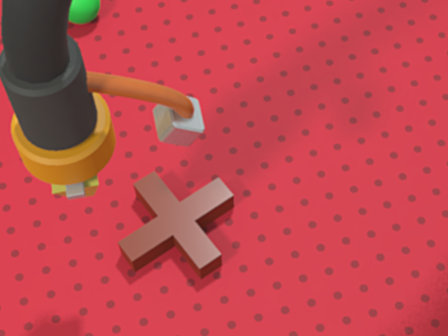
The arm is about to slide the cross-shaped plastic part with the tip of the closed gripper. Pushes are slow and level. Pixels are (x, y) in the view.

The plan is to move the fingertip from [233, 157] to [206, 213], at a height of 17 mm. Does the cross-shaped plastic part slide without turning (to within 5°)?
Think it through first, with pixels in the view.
In the view, it goes mostly down.
The center of mass is at [177, 224].
The push's line passes right of the center of mass.
Pushing down, right of the center of mass, turns it clockwise.
Answer: No.
